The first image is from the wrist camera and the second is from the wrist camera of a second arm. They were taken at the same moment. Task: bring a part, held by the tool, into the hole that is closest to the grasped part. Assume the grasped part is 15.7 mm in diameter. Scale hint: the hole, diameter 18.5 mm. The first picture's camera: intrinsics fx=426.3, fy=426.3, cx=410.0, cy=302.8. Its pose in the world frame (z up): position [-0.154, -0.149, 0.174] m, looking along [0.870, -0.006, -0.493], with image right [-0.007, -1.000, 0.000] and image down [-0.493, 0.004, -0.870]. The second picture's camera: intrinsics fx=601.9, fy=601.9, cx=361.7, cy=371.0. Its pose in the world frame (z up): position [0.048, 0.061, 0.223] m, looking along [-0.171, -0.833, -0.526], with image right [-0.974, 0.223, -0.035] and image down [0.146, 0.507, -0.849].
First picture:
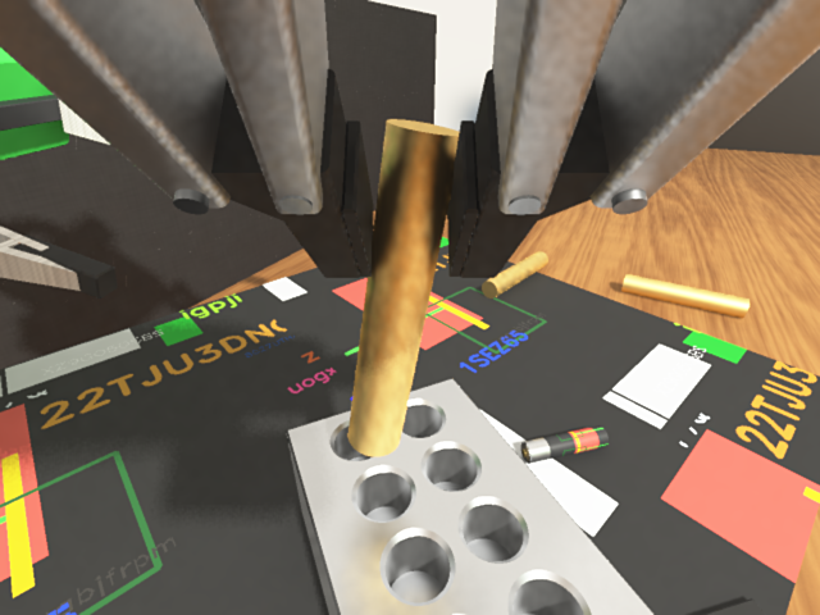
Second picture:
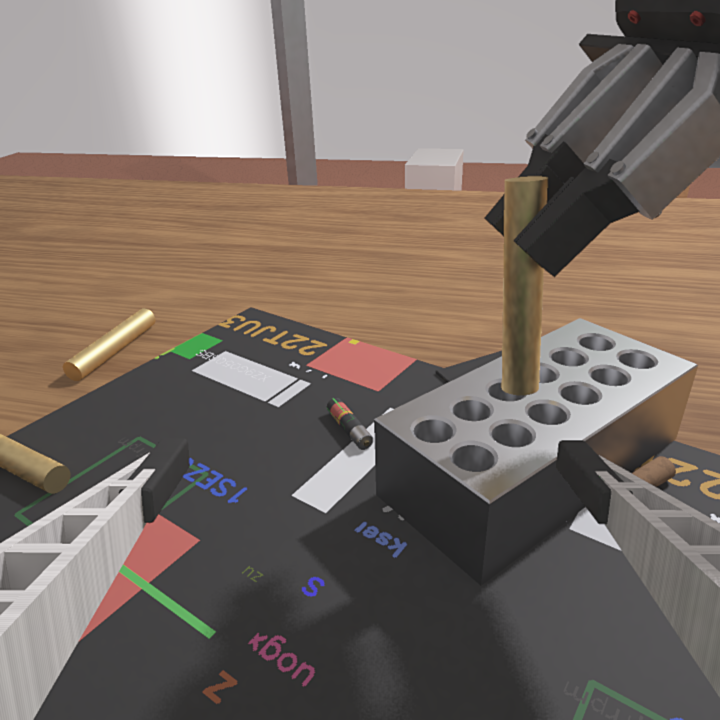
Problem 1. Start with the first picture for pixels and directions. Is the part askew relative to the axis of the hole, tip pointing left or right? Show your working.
Tip at (374, 435)
50 mm back along its center line: (398, 289)
If it were straight, that would be at (365, 287)
The difference has a component of 32.7 px right
At about 4.12 px/mm, that's 32.7 / 4.12 = 7.9 mm
Its tail end leans asin(7.9 / 50) = 9° that way, so its tip points left
Answer: left

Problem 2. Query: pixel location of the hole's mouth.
(383, 492)

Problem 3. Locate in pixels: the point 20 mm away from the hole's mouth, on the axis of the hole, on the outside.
(381, 449)

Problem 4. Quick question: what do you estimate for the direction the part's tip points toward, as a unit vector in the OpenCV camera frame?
[-0.16, 0.86, 0.48]

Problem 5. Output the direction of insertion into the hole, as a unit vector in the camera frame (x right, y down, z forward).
[0.00, 0.87, 0.49]

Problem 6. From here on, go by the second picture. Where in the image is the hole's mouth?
(512, 432)

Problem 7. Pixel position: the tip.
(520, 387)

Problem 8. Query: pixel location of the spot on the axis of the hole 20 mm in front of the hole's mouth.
(516, 396)

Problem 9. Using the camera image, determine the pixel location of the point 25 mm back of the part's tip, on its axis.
(521, 333)

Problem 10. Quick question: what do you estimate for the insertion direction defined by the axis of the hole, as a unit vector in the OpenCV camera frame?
[0.03, 0.85, 0.53]

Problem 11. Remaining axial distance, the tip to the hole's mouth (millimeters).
26.1 mm

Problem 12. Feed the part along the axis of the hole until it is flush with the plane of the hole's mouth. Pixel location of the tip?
(514, 435)

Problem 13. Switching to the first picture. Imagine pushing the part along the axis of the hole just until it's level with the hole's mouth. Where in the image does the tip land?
(377, 492)
